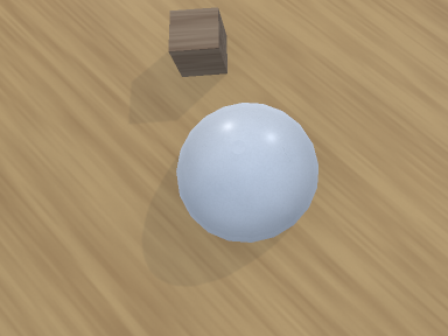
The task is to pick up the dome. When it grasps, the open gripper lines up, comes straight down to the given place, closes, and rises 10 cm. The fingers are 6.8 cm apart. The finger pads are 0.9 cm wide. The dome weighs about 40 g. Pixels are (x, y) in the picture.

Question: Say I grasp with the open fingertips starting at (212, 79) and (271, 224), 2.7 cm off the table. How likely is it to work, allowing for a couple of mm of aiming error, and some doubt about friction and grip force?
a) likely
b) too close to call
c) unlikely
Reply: c
